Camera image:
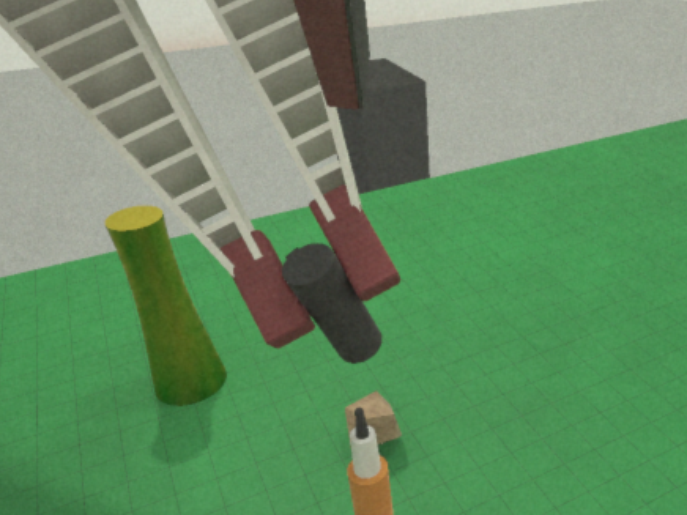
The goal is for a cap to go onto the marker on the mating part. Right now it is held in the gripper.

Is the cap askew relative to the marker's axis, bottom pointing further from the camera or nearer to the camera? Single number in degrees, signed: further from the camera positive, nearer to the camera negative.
13
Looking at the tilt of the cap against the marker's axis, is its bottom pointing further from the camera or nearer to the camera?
Further
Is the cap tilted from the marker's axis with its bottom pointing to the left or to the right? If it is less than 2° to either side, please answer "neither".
Right
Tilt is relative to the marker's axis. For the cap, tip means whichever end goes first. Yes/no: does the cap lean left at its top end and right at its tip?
yes
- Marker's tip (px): (359, 410)
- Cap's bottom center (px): (360, 344)
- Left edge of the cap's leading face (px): (338, 351)
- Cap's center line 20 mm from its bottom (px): (330, 298)
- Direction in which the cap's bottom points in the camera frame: [0.23, 0.60, 0.77]
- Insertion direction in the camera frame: [0.00, 0.81, 0.58]
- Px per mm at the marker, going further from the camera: 2.5
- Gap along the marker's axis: 23.2 mm
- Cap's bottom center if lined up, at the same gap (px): (349, 347)
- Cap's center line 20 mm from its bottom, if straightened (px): (352, 280)
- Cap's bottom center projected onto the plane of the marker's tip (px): (368, 407)
